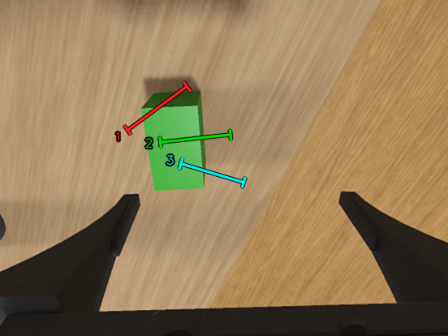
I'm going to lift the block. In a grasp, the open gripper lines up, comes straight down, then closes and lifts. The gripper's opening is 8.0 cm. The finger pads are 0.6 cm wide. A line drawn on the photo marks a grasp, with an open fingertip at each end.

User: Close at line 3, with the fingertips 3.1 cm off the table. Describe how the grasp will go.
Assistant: A finger hits the block on the way in.
